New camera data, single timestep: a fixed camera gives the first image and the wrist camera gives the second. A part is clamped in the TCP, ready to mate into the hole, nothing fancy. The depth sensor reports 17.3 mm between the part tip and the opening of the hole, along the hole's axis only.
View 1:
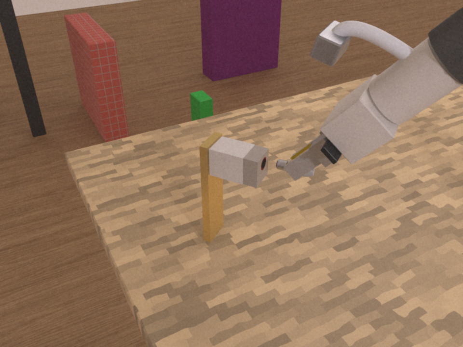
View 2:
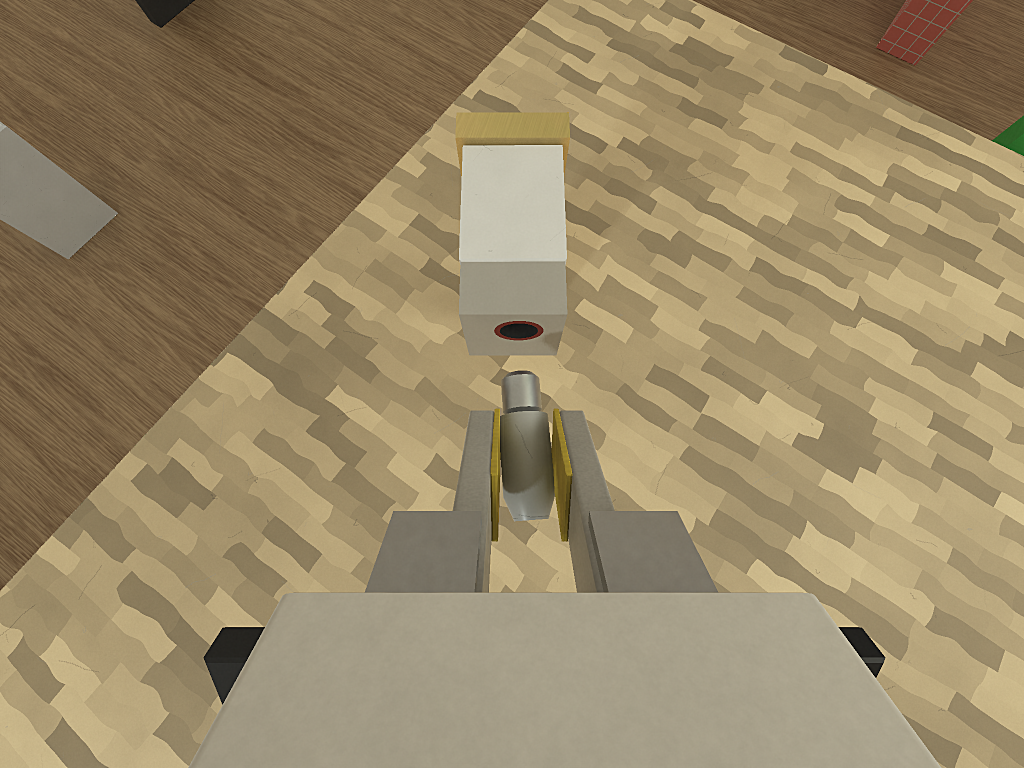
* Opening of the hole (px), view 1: (263, 163)
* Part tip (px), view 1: (276, 163)
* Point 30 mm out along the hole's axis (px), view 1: (286, 169)
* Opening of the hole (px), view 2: (518, 331)
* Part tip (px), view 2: (519, 374)
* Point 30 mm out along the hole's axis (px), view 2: (519, 416)
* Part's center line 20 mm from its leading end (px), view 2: (524, 435)
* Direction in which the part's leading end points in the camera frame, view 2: [-0.07, -0.96, 0.28]
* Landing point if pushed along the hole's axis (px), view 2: (519, 325)
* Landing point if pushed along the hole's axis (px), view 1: (263, 160)
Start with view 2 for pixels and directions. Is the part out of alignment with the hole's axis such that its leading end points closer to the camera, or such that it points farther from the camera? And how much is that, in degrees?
0°
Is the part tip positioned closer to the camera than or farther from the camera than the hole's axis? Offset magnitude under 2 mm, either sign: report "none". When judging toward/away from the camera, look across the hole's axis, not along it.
Closer
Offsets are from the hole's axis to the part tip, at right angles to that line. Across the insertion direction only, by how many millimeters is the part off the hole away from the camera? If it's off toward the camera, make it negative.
-4.7 mm
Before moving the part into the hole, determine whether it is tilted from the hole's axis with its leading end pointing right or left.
Left
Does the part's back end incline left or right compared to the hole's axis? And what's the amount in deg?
4° right
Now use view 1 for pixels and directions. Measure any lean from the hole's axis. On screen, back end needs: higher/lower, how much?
Lower, 2°
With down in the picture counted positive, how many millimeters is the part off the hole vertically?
-3.9 mm
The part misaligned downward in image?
No
